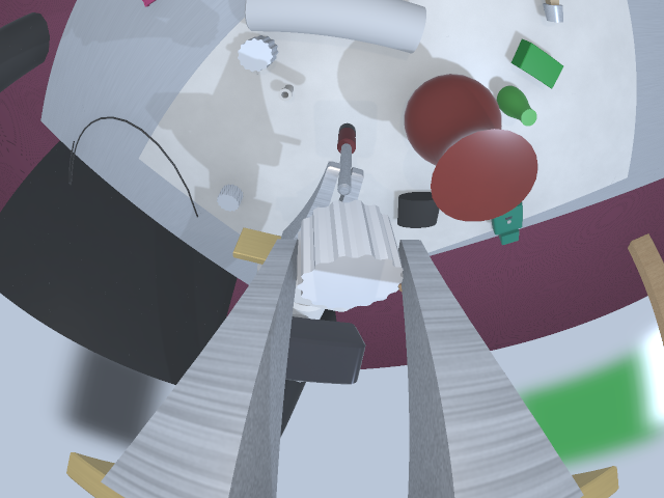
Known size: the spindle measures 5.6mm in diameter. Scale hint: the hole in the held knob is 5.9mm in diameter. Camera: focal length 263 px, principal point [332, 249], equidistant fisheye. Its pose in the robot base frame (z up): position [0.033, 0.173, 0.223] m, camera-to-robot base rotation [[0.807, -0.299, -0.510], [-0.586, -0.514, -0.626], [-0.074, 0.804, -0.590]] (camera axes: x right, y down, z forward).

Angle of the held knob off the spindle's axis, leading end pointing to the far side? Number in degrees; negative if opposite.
-9
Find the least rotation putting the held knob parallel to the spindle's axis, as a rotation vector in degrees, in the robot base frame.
[-11, -1, 1]
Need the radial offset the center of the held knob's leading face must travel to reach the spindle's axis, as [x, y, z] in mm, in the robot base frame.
[-3.0, -2.4, 0.6]
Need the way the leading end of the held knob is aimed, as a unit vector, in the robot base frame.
[-0.12, 0.07, -0.99]
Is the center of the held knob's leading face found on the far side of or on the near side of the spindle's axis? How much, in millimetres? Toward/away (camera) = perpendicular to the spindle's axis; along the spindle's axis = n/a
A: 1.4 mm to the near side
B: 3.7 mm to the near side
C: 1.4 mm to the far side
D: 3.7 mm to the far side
B
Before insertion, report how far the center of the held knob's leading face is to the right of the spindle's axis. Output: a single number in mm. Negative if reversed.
1.0
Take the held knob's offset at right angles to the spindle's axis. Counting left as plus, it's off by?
-1.0 mm
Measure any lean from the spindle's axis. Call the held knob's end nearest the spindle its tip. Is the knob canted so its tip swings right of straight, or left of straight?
Left
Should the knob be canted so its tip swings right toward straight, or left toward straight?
Right
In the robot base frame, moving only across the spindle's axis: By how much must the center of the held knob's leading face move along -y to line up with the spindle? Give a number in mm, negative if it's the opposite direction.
2.4
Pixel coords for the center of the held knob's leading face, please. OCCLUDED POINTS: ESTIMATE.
[345, 234]
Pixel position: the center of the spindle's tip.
[344, 190]
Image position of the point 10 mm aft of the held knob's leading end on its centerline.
[348, 261]
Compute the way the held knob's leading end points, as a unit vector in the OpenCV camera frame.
[-0.07, -0.79, 0.60]
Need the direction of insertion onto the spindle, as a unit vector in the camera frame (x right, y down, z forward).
[0.07, -0.69, 0.72]
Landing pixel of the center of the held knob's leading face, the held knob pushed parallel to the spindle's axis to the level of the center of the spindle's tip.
[347, 183]
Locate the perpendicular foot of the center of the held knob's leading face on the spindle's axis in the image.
[341, 243]
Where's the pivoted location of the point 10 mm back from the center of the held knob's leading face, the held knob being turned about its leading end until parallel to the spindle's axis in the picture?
[344, 258]
